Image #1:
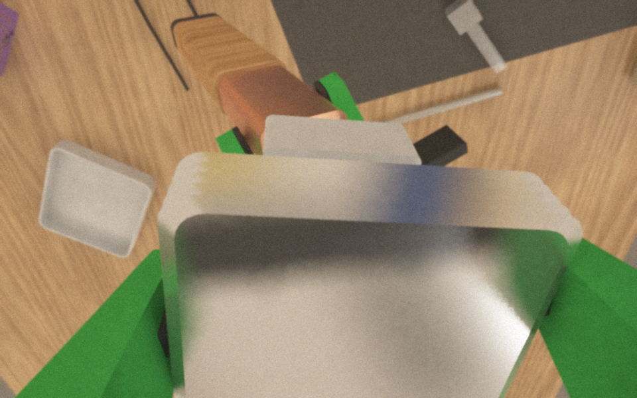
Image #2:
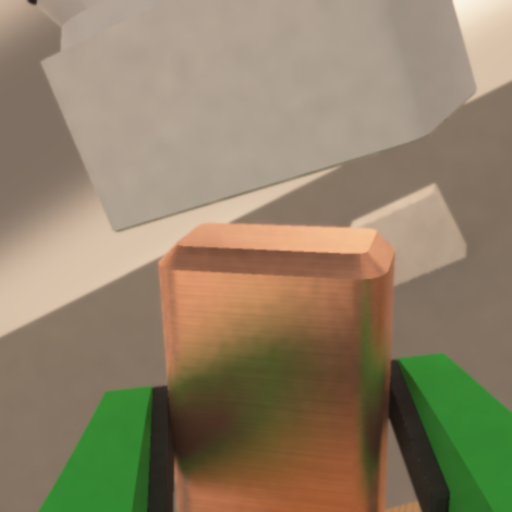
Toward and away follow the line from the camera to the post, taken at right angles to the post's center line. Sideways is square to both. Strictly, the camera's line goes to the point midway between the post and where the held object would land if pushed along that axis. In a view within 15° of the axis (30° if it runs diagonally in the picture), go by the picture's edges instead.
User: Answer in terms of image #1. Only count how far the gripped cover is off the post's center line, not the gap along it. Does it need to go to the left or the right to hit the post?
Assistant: left
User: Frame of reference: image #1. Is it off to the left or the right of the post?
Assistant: right
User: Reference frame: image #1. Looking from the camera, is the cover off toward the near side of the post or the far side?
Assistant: Far side
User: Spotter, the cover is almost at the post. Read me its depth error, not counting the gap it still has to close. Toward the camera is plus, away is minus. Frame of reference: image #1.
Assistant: -3 mm
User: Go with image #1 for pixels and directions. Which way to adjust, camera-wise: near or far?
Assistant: Near.
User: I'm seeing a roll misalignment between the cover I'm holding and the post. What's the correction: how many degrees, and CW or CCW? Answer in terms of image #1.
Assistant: 11° CCW
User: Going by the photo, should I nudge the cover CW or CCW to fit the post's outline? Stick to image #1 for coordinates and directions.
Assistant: Nudge it 11° CCW.
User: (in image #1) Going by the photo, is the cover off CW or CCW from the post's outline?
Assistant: It's off 11° CW.
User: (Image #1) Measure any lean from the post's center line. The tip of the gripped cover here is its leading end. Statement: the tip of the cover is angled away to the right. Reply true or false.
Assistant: true
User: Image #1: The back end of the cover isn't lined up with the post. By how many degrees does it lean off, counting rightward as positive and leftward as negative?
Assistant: -16°
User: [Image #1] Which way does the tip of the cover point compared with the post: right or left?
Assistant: Right
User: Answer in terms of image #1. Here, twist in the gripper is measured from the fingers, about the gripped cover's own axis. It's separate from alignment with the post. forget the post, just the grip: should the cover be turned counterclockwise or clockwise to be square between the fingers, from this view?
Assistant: counterclockwise
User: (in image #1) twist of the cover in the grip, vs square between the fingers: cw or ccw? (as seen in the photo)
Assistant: cw
